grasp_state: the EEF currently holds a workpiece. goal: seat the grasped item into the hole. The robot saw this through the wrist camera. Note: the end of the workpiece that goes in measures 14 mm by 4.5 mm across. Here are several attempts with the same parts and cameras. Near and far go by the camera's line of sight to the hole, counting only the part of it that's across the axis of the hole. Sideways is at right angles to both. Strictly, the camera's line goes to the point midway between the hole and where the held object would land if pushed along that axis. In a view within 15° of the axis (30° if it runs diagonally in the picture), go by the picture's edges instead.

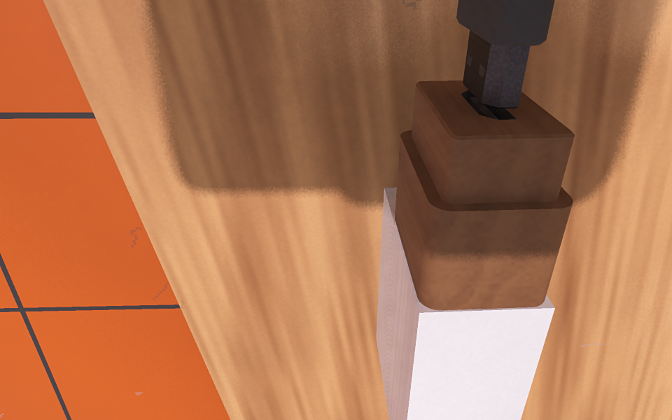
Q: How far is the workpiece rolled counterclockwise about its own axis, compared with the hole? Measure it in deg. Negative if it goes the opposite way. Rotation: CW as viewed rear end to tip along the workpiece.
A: 0.0
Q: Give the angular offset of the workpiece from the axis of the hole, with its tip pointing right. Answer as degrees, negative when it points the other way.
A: 0.0
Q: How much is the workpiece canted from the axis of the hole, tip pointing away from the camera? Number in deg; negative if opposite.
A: 0.0
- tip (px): (485, 94)
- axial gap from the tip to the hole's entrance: 1.5 mm

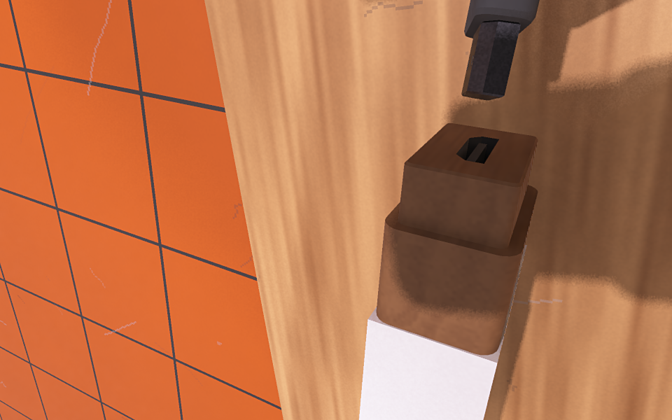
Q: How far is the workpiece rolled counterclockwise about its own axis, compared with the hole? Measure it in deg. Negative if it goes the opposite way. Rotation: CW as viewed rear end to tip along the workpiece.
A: 14.2
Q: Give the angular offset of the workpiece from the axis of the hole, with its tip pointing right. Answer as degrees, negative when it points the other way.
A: -2.5
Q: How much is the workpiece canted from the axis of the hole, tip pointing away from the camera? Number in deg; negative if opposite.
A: -14.4
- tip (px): (479, 96)
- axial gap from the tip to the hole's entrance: 9.6 mm

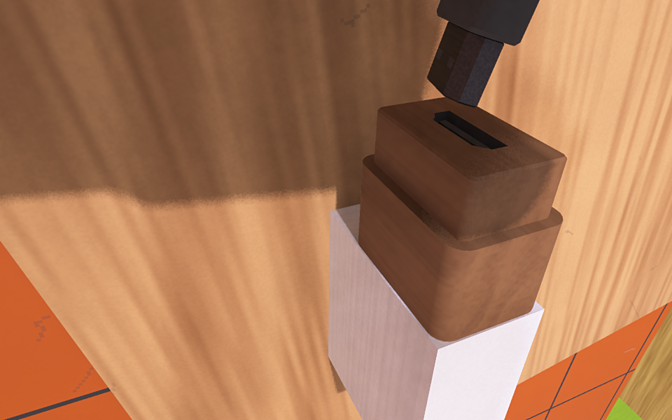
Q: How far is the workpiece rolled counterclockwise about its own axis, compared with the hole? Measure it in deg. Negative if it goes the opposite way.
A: -21.6
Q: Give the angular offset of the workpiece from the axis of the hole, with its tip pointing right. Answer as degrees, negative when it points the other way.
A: -13.3
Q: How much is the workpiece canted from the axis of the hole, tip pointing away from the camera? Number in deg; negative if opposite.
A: -10.0
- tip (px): (447, 90)
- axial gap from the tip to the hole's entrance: 5.3 mm

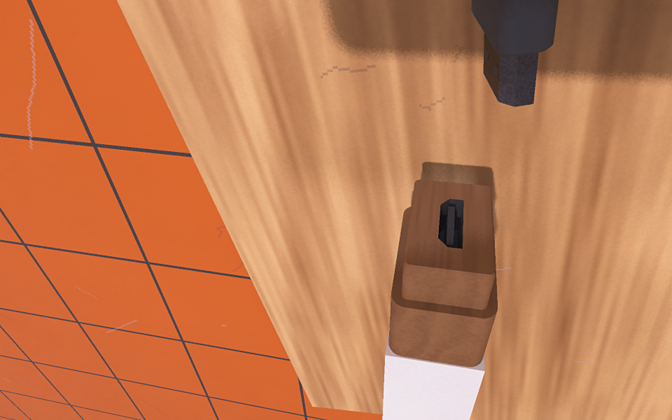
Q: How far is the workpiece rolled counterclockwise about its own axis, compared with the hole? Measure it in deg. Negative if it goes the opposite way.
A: 11.4
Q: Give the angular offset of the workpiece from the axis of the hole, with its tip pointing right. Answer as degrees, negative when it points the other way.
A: 7.6
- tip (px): (504, 85)
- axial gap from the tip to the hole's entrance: 30.4 mm

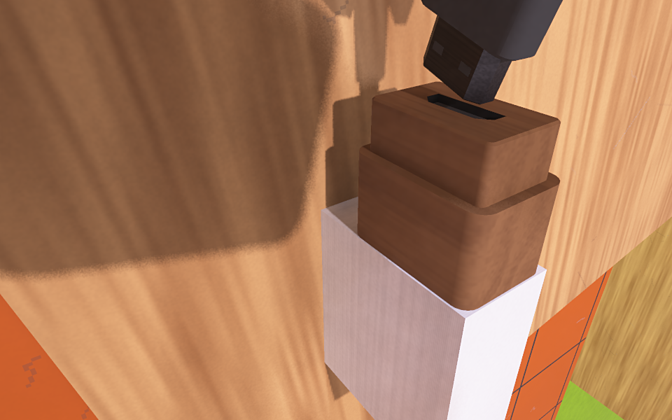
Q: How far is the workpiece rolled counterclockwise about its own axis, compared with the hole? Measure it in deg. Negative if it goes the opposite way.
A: -2.1
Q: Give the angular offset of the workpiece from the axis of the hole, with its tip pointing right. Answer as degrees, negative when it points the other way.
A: -13.0
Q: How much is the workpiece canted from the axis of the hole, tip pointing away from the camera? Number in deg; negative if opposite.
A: 13.1
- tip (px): (452, 80)
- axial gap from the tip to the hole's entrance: 3.9 mm

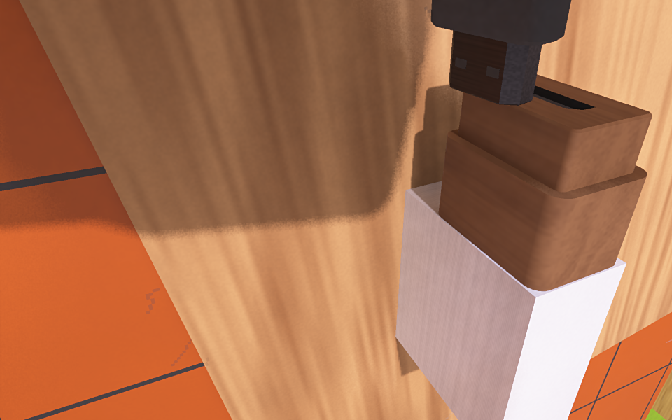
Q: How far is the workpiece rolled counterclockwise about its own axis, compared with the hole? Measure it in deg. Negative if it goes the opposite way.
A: 8.5
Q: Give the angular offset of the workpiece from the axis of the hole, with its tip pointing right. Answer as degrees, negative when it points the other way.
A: 1.2
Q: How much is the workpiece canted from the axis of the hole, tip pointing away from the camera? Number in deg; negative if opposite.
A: 1.7
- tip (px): (483, 93)
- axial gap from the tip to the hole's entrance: 3.1 mm

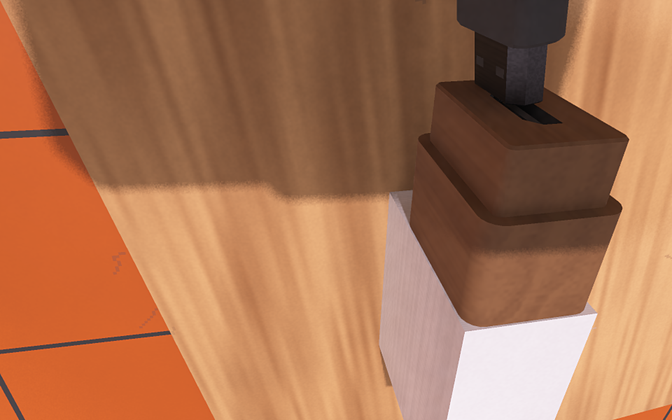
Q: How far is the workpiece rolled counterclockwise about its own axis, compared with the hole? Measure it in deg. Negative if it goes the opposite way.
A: 2.2
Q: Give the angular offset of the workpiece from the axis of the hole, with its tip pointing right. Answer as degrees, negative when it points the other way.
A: 7.8
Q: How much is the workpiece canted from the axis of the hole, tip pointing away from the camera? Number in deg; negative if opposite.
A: 4.5
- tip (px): (502, 90)
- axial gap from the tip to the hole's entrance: 0.5 mm

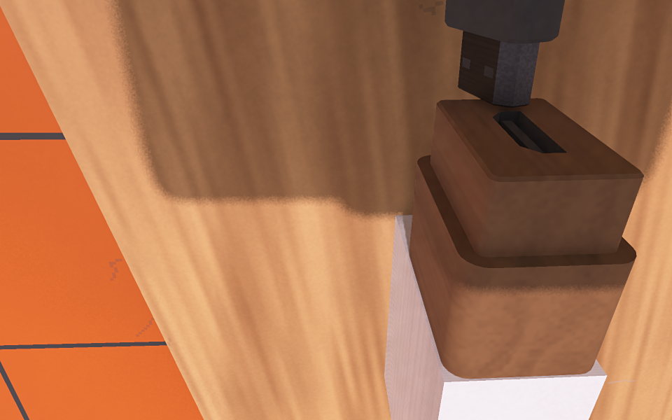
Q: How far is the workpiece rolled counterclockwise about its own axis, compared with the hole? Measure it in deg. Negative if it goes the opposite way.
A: 13.7
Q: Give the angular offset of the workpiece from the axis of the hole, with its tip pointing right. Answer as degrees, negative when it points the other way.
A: 2.1
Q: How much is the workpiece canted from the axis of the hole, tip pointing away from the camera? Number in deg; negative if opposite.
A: -1.0
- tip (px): (487, 94)
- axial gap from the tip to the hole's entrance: 0.4 mm
